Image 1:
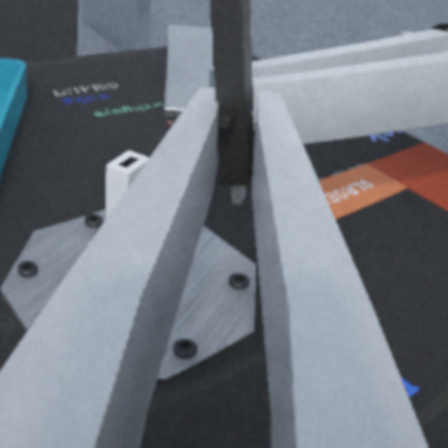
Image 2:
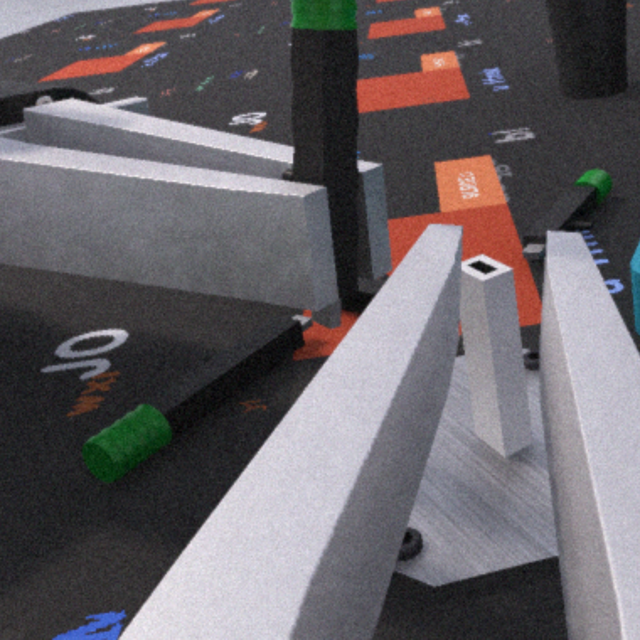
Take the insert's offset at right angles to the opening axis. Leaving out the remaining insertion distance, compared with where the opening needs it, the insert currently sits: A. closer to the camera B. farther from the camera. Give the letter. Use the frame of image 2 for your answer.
A
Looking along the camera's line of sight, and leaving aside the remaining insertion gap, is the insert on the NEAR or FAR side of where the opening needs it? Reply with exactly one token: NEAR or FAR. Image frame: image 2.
NEAR
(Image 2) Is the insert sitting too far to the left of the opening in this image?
Yes
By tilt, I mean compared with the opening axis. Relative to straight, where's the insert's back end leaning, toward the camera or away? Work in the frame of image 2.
It's leaning away from the camera.
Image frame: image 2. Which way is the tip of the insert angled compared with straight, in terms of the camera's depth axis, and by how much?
Toward the camera, 4°
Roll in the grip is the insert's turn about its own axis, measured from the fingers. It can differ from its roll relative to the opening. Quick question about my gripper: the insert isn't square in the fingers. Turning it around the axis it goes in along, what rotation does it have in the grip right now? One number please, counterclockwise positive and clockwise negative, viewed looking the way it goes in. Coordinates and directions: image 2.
-11°
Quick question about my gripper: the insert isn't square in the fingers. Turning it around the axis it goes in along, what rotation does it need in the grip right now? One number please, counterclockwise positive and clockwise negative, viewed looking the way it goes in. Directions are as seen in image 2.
11°
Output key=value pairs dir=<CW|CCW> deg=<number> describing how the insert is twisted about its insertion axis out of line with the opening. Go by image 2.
dir=CCW deg=12
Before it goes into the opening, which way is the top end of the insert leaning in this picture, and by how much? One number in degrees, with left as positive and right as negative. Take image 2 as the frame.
-9°
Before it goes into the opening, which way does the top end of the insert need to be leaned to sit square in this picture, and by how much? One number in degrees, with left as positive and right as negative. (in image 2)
9°
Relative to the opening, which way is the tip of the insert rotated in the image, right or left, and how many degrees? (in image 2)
Left, 9 degrees
